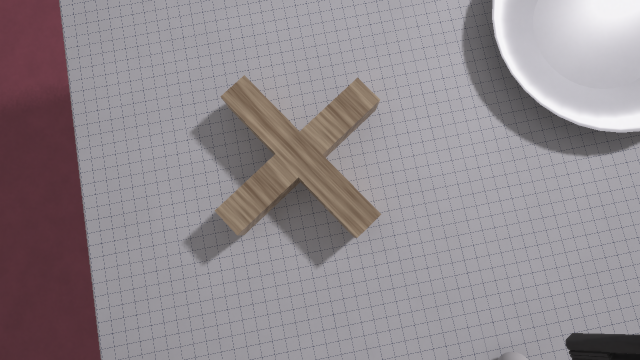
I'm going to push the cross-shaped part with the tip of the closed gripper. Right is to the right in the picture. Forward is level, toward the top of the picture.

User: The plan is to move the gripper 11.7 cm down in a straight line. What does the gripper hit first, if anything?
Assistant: Nothing
